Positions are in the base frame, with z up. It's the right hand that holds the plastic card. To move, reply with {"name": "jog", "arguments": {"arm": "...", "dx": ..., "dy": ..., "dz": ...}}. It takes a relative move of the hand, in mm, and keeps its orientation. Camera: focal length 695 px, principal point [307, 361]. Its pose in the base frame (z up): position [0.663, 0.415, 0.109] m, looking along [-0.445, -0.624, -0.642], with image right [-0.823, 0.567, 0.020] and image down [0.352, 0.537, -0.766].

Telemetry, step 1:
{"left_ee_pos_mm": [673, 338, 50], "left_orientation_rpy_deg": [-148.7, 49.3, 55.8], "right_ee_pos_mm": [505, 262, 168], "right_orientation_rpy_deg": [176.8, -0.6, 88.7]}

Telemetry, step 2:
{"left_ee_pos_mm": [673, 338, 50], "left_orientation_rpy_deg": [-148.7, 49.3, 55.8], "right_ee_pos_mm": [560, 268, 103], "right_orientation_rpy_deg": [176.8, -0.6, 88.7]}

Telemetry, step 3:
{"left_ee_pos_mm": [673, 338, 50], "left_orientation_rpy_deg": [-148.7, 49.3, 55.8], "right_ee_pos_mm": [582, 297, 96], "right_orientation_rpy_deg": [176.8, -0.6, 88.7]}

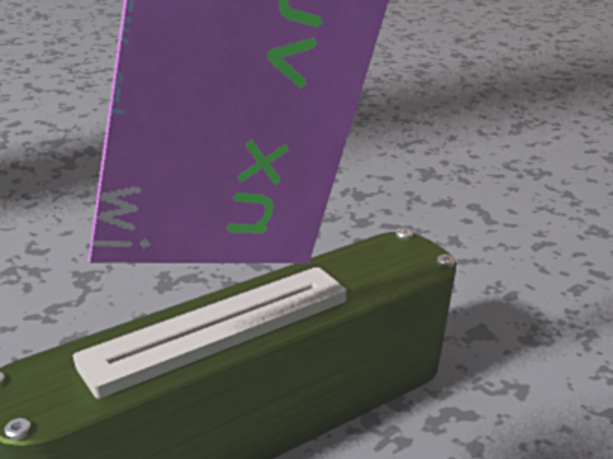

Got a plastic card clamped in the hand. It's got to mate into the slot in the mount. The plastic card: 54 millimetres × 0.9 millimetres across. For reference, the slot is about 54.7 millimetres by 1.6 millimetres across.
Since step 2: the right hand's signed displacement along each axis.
[22, 29, -7]

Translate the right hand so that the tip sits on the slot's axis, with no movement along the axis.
{"name": "jog", "arguments": {"arm": "right", "dx": -1, "dy": -1, "dz": 0}}

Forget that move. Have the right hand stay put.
{"name": "jog", "arguments": {"arm": "right", "dx": 0, "dy": 0, "dz": 0}}
